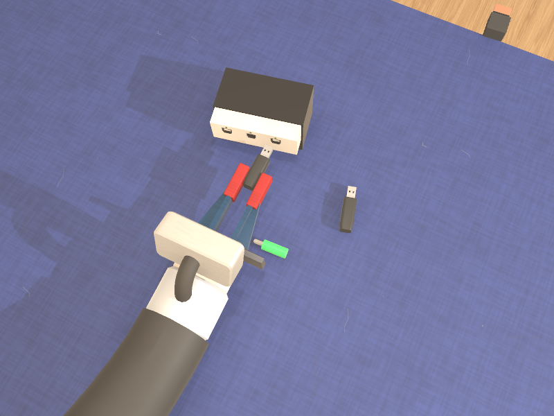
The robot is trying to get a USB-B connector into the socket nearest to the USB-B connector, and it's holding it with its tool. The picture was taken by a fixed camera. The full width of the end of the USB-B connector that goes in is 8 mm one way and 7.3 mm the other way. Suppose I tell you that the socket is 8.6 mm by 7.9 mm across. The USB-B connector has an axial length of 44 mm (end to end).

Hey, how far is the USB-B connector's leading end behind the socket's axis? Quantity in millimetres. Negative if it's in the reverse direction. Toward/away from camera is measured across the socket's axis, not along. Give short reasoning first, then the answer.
Tip at (269, 147), socket at (275, 141)
Gap along the axis ≈ 5.6 mm
Pushed straight in, it lands at (271, 142)
Its miss has a component of 2.4 px away from the viewer
Scale that way ≈ 0.47 px/mm
Offset = 2.4 / 0.47 = 5.1 mm
Final answer: +5.1
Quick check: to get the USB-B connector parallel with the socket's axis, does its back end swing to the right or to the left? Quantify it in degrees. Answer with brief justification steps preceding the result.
Tip at (269, 147)
30 mm back along its center line: (255, 174)
If it were straight, that would be at (261, 176)
The difference has a component of 6.2 px to the left
At about 1.09 px/mm, that's 6.2 / 1.09 = 5.7 mm
Its back end leans asin(5.7 / 30) = 11° that way, so its tip points to the right
Final answer: 11° right
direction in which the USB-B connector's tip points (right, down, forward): [0.43, -0.85, 0.31]
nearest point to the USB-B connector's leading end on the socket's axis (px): (274, 146)
